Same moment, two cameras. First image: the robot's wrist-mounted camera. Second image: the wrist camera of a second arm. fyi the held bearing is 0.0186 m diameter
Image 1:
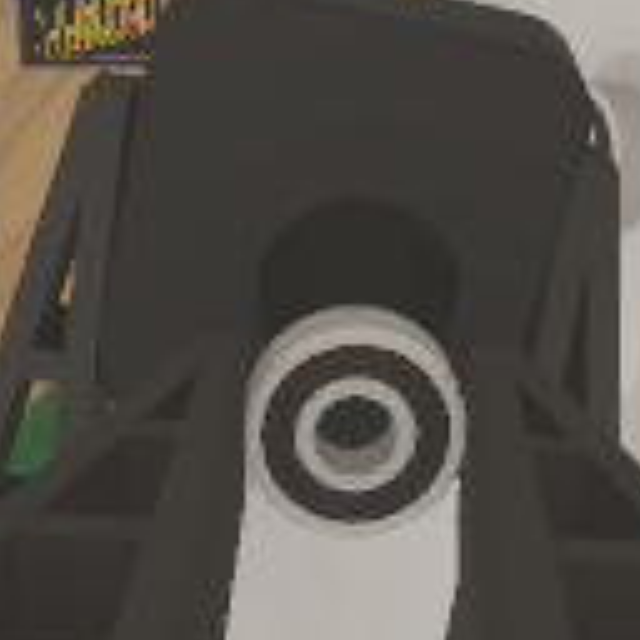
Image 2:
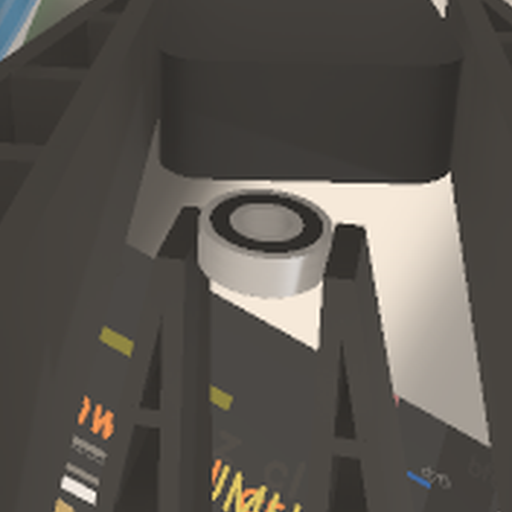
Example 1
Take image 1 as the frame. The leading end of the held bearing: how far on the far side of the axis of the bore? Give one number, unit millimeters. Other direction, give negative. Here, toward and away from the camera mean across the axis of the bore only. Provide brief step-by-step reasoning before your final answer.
Image 1: leading end at (351, 411), bore at (357, 301)
Image 2: leading end at (266, 221), bore at (276, 134)
Let g be the gap along the axis, d the offset away from image 1's camera, and s the offset to the right in image 1
s ≈ 0.0 mm
In image 1 it looks 9.3 mm out along the axis: 0.32 g + 0.95 d = 9.3
In image 2 it looks 12.2 mm out along the axis: 0.93 g + 0.37 d - 0.05 s = 12.2
Solving: g = 10.7 mm, d = 6.2 mm
Answer: 6.2
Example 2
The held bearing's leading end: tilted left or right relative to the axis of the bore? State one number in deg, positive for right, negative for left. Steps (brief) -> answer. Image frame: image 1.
Leading end at (351, 411)
10 mm back along its center line: (357, 450)
If it were straight, that would be at (349, 457)
The difference has a component of 8.0 px right
At about 12.26 px/mm, that's 8.0 / 12.26 = 0.7 mm
Its rear end leans asin(0.7 / 10) = 4° that way, so its leading end points left
Answer: -4
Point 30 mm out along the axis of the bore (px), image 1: (350, 431)
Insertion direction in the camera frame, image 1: [0.10, -0.48, 0.87]
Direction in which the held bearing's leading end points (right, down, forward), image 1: [0.03, -0.43, 0.90]
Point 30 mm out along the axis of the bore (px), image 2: (269, 318)
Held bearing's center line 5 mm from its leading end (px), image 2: (263, 252)
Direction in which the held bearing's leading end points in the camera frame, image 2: [0.06, -0.89, -0.45]
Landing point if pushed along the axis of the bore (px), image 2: (269, 151)
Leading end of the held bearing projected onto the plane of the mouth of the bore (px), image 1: (354, 367)
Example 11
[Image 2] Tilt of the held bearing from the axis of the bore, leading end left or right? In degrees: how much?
3 deg right
